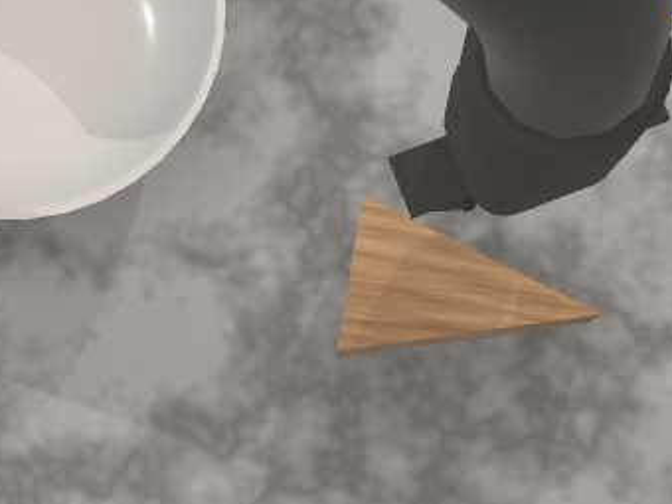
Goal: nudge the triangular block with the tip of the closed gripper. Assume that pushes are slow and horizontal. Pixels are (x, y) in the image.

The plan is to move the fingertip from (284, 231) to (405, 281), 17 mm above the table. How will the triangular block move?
It slides along with almost no turn.
